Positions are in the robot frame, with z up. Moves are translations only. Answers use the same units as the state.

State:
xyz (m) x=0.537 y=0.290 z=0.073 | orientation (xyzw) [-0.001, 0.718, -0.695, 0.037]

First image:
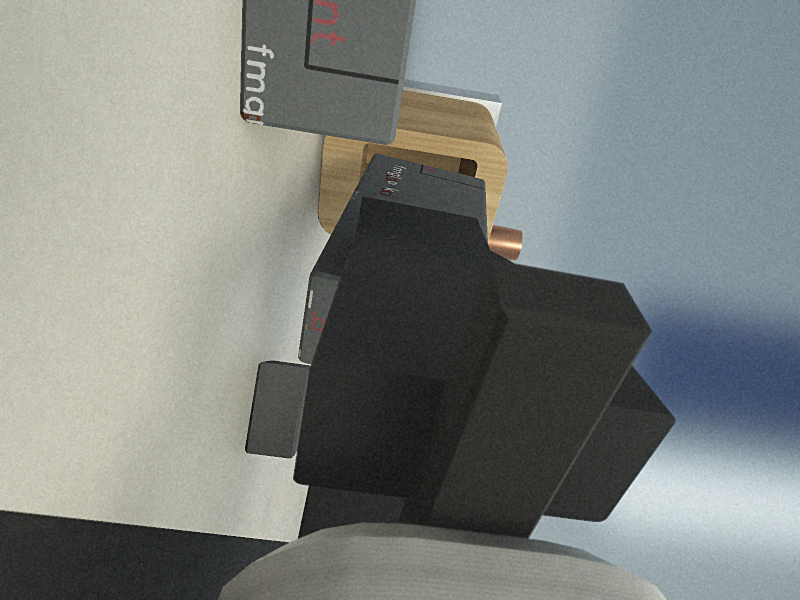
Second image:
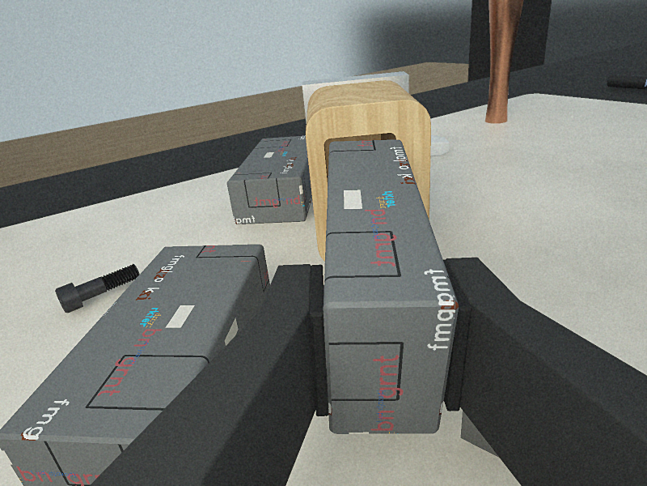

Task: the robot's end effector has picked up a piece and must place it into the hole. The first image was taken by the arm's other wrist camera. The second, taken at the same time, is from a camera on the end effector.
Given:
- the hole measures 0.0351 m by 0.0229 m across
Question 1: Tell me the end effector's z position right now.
0.073
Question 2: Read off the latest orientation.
[-0.001, 0.718, -0.695, 0.037]
